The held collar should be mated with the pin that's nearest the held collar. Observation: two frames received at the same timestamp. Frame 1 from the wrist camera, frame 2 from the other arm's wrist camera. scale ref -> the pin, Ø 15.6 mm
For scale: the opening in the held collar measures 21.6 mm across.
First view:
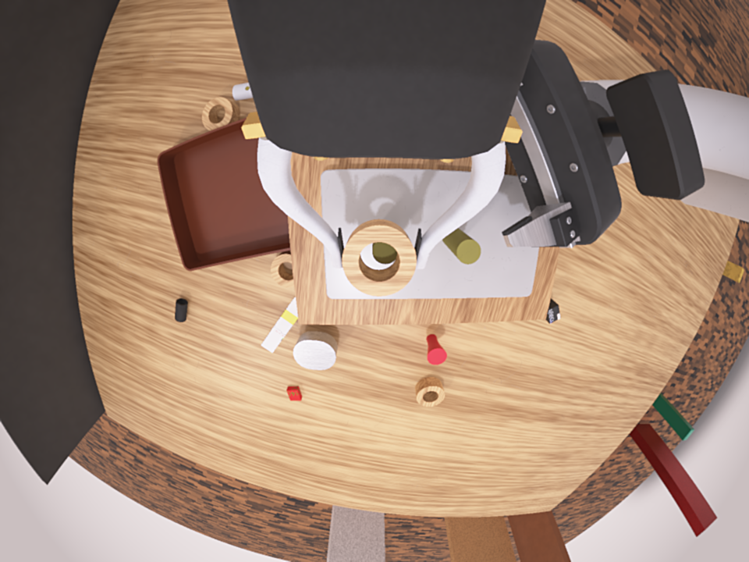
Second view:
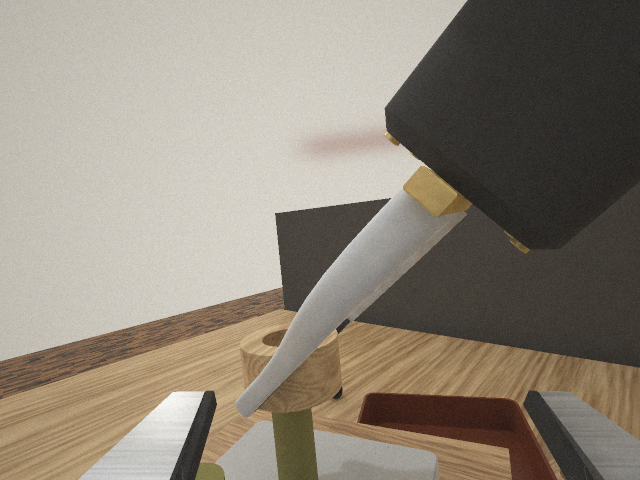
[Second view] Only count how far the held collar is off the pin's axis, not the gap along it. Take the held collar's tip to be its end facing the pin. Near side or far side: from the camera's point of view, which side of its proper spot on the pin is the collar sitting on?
Far side
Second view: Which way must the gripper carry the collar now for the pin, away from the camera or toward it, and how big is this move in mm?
Toward the camera, 3 mm.
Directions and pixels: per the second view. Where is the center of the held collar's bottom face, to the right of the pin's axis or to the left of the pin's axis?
right
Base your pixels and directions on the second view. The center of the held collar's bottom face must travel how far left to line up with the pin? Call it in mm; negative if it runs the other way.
2
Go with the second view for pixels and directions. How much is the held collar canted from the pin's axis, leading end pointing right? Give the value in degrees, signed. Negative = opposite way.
0.0
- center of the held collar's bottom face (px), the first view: (378, 251)
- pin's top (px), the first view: (385, 251)
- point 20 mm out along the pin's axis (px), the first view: (386, 261)
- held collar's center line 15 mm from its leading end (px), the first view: (379, 259)
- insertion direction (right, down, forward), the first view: [0.00, -0.35, 0.94]
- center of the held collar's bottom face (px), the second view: (294, 386)
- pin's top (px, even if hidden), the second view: (289, 391)
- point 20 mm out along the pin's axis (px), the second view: (284, 341)
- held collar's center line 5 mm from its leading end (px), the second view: (292, 374)
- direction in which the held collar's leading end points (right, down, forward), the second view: [0.09, 0.99, 0.05]
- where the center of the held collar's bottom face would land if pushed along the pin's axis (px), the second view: (294, 386)
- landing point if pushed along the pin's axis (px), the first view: (378, 251)
